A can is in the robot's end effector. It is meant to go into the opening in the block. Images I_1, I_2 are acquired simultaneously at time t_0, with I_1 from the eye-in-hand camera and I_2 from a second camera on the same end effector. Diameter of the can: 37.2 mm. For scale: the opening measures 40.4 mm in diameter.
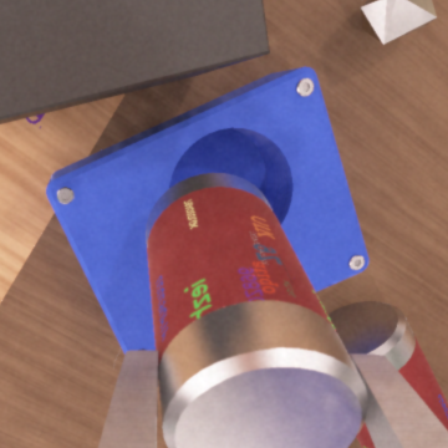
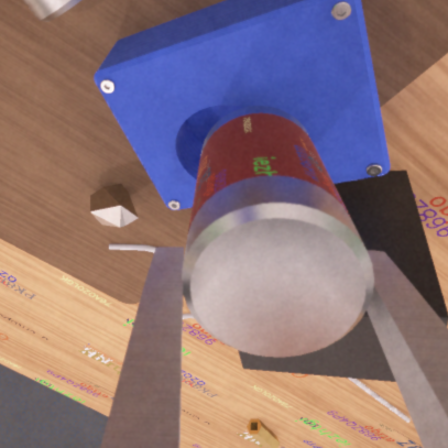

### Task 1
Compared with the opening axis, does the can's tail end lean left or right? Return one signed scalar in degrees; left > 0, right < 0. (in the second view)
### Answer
-4.0

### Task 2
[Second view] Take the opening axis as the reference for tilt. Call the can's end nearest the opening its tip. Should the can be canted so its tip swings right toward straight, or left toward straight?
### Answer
Right

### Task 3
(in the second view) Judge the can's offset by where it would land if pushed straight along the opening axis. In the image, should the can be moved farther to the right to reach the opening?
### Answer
No

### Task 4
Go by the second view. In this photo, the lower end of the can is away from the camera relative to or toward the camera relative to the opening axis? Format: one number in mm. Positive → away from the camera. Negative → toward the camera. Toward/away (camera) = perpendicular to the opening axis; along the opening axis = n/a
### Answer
-8

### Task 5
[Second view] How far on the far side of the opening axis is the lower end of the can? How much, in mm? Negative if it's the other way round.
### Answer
-8

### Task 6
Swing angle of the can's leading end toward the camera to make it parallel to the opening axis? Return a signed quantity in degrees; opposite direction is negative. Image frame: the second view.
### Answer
17.6

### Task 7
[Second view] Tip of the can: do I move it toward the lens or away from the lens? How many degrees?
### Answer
Toward the lens, 17.6°
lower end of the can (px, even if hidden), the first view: (208,228)
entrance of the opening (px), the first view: (231,193)
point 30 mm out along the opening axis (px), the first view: (264,211)
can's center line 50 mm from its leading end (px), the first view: (241,345)
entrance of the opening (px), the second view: (227,150)
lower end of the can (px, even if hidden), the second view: (255,157)
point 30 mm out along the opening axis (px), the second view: (218,206)
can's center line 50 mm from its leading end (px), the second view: (266,232)
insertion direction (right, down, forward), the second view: [0.21, -0.65, 0.73]
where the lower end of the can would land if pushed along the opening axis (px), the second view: (257,136)
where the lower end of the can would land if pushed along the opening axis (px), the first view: (198,219)
